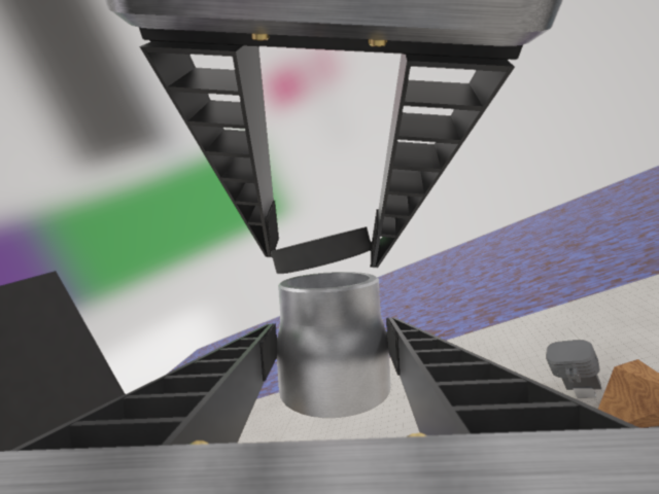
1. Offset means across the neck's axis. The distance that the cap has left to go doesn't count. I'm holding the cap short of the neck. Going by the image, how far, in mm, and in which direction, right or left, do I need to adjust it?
1.2 mm, right
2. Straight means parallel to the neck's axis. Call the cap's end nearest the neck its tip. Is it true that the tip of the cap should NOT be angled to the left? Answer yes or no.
no
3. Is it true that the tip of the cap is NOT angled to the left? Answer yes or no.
yes
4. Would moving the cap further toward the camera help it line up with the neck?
Yes
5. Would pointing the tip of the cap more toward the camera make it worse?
Yes
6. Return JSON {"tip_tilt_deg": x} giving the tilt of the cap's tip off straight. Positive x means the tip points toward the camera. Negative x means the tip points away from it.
{"tip_tilt_deg": 2}
